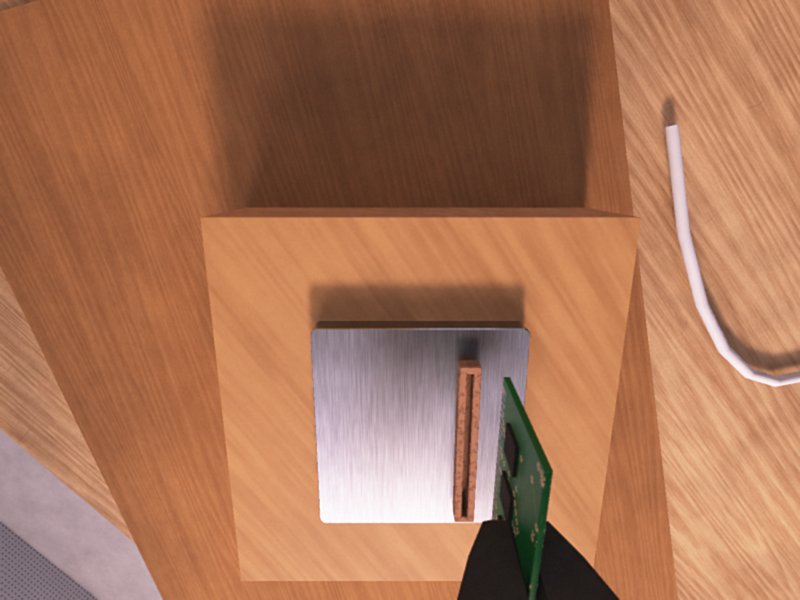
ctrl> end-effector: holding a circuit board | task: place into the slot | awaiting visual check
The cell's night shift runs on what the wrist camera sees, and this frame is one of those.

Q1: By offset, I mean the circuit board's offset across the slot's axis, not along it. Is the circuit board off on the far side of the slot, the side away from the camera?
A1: No

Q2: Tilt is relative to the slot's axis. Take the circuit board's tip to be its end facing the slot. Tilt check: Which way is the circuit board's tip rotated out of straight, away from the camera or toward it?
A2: The tip is rotated 4° toward the camera.

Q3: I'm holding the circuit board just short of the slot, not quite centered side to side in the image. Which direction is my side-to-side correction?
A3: Leftward.

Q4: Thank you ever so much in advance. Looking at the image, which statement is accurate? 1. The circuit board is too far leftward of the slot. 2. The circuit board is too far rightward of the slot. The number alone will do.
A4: 2

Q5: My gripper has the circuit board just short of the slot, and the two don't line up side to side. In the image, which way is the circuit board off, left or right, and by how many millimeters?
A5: Right, 7.2 mm
